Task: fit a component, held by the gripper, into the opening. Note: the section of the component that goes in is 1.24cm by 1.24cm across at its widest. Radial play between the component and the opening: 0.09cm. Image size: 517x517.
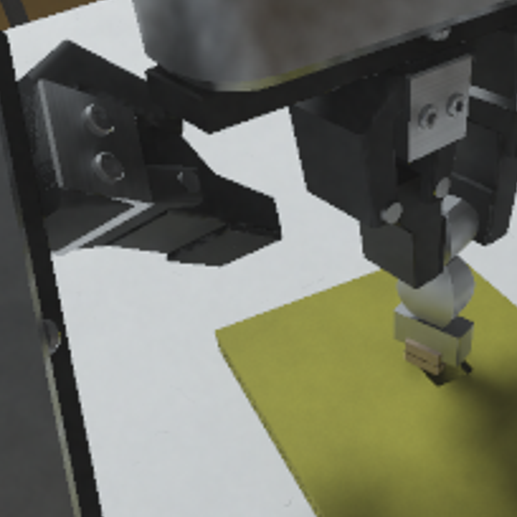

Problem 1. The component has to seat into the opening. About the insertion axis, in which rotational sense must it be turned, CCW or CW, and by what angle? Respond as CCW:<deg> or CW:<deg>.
CW:25

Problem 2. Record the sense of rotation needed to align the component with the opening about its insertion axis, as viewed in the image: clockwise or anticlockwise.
clockwise

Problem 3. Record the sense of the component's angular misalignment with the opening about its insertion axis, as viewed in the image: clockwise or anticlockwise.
anticlockwise

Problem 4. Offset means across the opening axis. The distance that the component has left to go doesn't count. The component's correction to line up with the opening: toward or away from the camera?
Toward

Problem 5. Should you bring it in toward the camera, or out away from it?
In toward the camera

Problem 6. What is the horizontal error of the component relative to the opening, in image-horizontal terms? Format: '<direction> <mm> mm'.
left 4 mm

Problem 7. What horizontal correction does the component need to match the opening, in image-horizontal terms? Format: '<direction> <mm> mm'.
right 4 mm

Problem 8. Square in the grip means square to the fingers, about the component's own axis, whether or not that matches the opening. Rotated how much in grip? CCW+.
+11°

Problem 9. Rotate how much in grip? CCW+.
-11°

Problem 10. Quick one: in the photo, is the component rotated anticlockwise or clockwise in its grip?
It's rotated anticlockwise in its grip.
